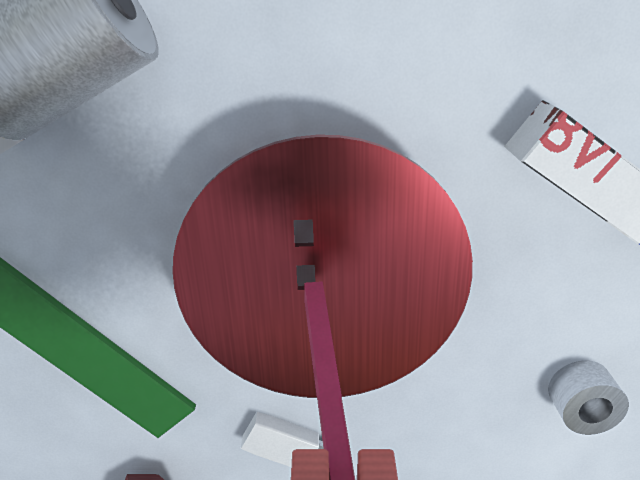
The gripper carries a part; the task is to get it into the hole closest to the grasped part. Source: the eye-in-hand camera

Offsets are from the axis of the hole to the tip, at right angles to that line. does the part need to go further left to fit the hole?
yes
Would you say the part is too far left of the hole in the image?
No
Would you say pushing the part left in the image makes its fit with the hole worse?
No
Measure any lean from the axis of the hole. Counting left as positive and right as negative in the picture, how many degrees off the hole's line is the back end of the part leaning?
-7°
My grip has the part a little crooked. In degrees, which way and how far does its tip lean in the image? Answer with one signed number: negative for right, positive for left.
7°
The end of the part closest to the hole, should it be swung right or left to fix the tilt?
It should be swung right.
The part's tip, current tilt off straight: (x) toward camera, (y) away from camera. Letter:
x
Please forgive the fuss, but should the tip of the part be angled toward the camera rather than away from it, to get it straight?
No
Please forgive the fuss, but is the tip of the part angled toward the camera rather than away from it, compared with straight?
Yes
